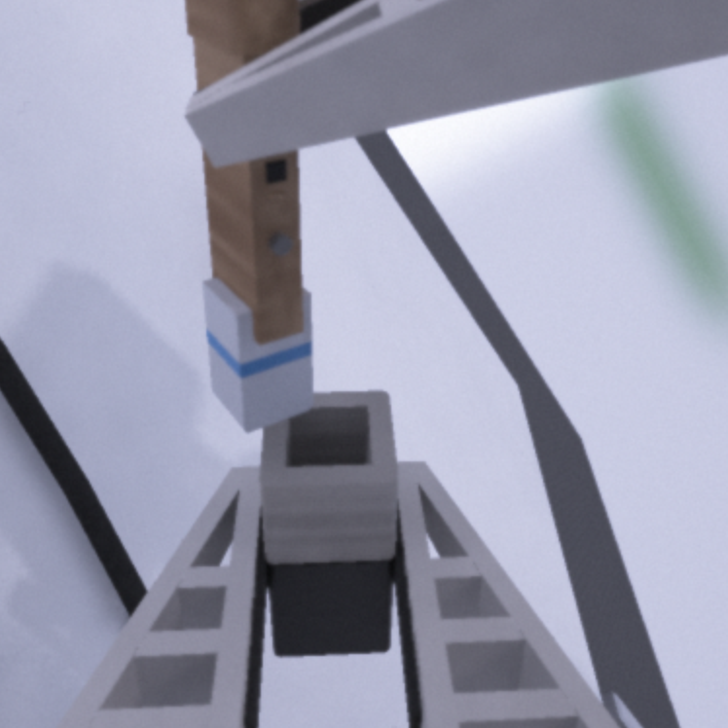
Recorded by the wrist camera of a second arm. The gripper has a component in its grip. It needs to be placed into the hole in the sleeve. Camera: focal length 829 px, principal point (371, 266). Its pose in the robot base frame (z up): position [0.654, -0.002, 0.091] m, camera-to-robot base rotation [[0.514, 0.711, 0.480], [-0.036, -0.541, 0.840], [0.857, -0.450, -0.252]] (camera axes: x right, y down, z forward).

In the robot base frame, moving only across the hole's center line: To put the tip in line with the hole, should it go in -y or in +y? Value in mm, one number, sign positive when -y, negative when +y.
0.3
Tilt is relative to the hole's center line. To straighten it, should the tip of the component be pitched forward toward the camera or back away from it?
The tip should be pitched back away from the camera.
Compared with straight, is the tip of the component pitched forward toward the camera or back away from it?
The tip is pitched forward toward the camera.
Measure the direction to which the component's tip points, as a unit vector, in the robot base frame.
[0.84, -0.10, -0.53]
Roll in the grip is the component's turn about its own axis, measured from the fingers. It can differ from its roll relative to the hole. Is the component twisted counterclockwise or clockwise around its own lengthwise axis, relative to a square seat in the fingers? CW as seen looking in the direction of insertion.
Counterclockwise
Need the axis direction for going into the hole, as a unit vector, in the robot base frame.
[0.85, -0.01, -0.53]
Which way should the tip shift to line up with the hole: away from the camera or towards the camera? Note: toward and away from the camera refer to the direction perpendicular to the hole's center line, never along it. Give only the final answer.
Towards
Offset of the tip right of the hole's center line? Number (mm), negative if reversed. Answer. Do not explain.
-6.4
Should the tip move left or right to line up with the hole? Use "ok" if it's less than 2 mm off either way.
Right
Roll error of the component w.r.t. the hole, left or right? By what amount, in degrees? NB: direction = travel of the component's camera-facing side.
30 degrees right
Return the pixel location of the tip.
(262, 404)
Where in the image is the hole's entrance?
(328, 435)
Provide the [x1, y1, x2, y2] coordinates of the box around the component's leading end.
[217, 377, 308, 433]
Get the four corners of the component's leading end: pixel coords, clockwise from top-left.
(217, 398), (276, 377), (308, 410), (246, 433)
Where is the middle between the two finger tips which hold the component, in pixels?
(213, 97)
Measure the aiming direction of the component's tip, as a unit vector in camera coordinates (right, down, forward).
[-0.01, 0.89, 0.45]
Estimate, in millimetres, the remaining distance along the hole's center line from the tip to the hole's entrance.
3.9 mm
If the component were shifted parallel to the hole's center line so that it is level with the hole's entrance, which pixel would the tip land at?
(264, 433)
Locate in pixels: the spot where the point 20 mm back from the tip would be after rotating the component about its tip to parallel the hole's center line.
(249, 227)
